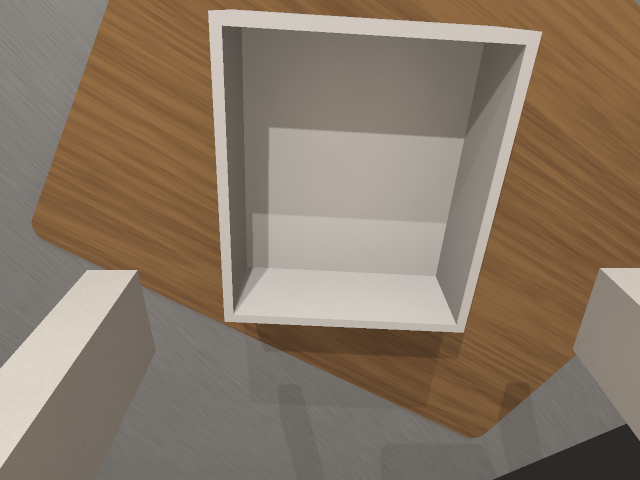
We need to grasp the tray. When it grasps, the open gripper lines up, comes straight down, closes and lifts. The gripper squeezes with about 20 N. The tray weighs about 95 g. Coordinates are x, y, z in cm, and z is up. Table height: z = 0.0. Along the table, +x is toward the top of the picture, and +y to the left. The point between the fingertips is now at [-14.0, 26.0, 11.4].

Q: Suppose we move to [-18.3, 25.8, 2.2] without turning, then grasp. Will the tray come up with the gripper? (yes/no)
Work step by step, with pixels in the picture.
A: Open fingertips: [238, 266] and [455, 265]
Their height above the table: 2.2 cm
Way in: a finger hits the tray at [479, 269].
Answer: no

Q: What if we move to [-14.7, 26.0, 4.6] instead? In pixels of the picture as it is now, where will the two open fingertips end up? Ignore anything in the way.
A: [214, 215] and [482, 214]

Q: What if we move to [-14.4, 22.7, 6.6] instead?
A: [301, 233] and [602, 231]

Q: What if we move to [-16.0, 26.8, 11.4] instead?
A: [132, 373] and [528, 372]

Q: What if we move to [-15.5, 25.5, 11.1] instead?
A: [185, 352] and [580, 351]
